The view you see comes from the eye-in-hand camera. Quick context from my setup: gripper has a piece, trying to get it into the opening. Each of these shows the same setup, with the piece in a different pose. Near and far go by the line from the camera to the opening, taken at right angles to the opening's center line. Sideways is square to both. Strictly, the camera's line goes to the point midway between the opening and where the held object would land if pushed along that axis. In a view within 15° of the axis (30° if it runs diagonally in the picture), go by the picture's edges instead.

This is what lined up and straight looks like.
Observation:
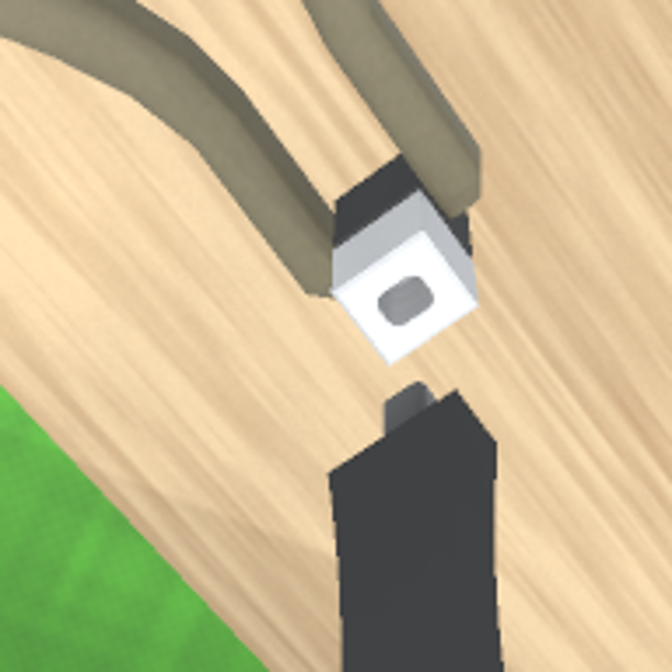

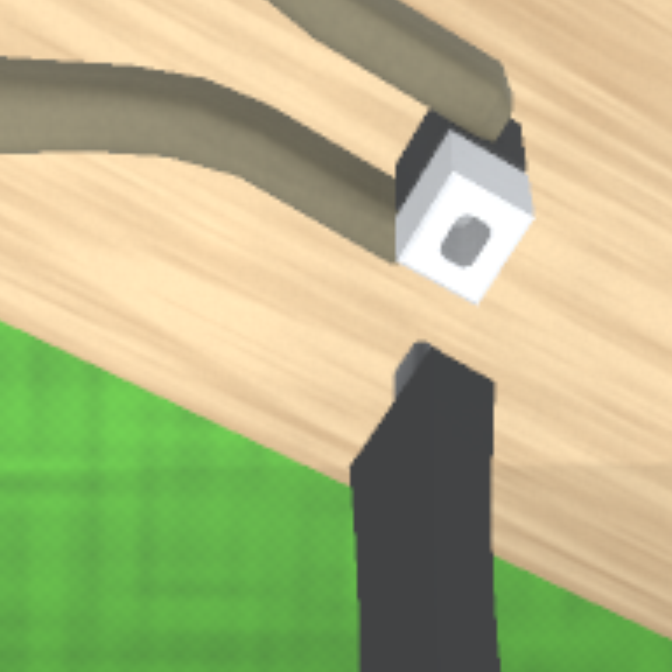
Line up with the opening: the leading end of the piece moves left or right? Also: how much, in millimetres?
right, 4.1 mm

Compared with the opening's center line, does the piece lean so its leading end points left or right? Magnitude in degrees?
0°

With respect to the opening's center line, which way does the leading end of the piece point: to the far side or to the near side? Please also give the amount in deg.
near side, 1°

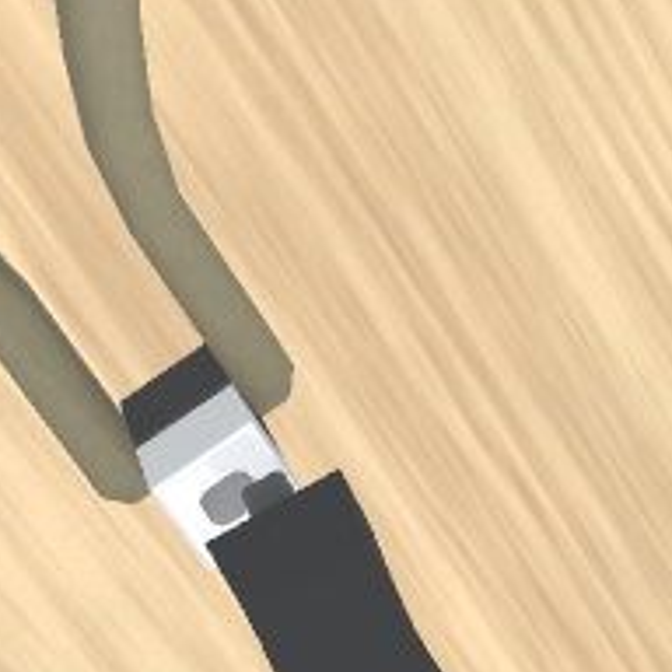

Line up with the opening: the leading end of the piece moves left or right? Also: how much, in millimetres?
left, 2.7 mm

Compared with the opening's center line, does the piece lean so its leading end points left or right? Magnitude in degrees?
0°

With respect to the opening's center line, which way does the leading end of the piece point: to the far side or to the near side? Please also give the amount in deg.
0°

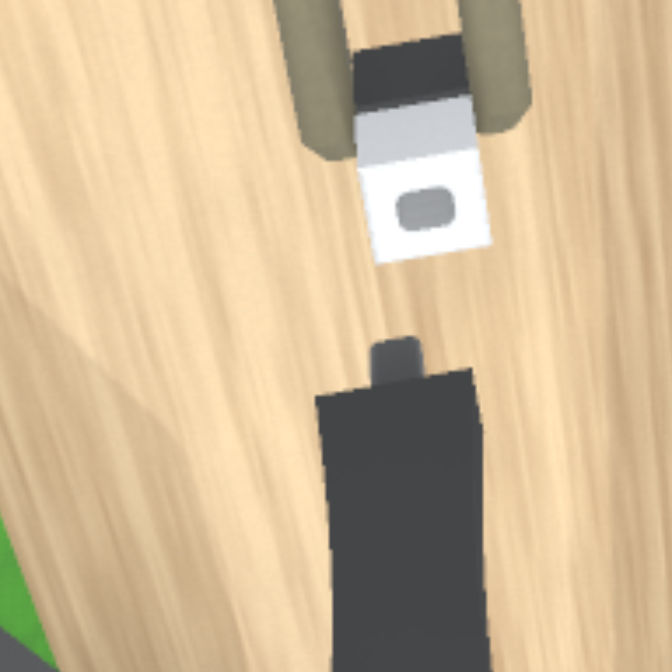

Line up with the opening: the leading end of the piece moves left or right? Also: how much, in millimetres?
right, 3.1 mm

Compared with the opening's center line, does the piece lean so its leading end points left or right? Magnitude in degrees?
0°

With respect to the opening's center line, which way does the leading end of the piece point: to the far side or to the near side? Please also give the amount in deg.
far side, 3°

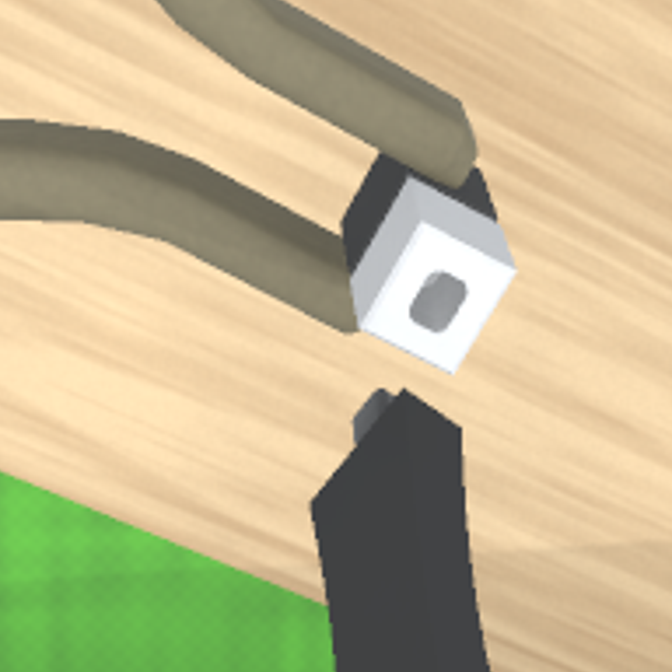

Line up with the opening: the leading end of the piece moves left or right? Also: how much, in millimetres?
right, 6.0 mm

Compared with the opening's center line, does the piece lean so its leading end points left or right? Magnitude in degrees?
right, 1°

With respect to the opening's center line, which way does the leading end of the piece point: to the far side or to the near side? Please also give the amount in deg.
far side, 1°
